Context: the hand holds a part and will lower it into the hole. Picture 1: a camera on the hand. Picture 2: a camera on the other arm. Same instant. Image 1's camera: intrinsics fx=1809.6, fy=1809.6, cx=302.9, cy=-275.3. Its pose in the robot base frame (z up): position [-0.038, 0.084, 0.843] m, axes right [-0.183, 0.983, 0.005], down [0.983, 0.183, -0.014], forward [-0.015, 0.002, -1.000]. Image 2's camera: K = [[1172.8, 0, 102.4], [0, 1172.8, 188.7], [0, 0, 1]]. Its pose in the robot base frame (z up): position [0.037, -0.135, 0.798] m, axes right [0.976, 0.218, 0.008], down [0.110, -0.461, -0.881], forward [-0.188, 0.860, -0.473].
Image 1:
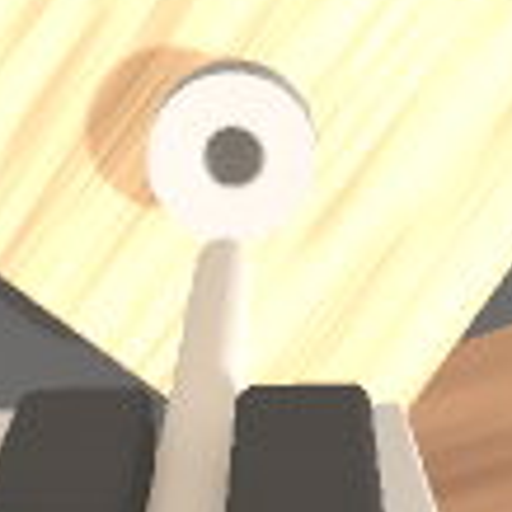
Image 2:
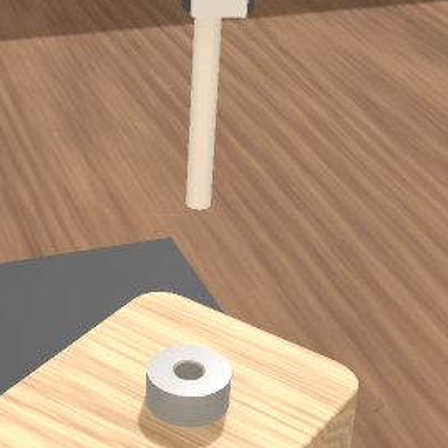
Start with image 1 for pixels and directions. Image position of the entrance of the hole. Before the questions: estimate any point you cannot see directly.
[231, 157]

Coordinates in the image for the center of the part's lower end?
[223, 267]

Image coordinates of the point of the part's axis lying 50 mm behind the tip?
[193, 489]

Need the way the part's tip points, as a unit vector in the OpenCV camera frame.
[-0.01, 0.01, 1.00]

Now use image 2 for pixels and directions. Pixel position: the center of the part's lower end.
[198, 203]

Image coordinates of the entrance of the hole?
[188, 370]

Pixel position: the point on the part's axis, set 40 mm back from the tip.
[207, 28]

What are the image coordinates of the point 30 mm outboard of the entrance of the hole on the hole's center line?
[194, 260]

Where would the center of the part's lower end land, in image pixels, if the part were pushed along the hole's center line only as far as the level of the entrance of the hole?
[189, 368]

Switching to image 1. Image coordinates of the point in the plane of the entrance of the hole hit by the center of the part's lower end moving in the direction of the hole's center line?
[238, 159]

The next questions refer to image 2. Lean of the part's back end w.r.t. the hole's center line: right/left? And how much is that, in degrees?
0.0°

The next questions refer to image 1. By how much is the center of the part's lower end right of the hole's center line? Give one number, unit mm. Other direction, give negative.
0.8
